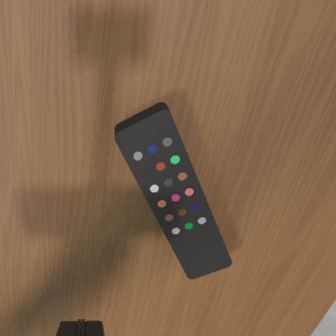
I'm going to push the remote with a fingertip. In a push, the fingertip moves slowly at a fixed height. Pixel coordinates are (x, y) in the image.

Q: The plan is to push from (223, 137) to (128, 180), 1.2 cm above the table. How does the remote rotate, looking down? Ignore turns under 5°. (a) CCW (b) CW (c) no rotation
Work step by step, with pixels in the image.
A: In the image, it goes mostly left.
The center of mass is at (178, 203).
The push's line passes above the center of mass.
Pushing left, above the center of mass, turns it counterclockwise.
Answer: a
